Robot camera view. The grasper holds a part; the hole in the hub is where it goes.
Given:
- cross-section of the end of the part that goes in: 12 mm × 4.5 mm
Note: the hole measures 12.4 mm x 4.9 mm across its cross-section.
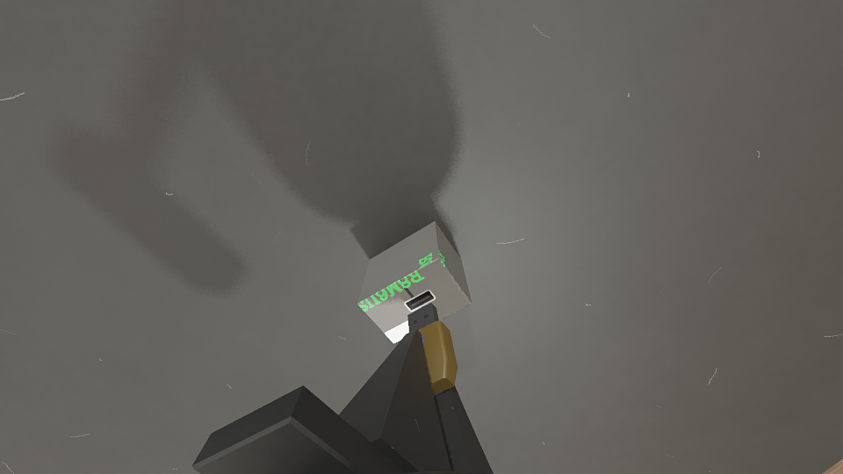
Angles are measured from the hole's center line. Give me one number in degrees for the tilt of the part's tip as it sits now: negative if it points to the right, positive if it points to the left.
+6°
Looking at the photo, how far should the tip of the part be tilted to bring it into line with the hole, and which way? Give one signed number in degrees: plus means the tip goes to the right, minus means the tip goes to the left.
6°
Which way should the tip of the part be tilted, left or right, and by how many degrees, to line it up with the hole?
Right, 6 degrees
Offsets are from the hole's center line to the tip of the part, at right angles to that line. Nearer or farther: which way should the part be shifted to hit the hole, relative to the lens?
Farther
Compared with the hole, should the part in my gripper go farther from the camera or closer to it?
It should go farther from the camera.
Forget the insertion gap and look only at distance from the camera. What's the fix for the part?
Move it away from the camera.
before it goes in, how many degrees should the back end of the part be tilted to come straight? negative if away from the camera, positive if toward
+10°
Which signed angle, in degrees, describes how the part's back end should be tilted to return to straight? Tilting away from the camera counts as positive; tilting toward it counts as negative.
-10°
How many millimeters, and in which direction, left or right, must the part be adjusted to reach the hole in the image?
0.9 mm, left
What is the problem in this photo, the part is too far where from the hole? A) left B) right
B
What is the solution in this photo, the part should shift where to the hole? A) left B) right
A
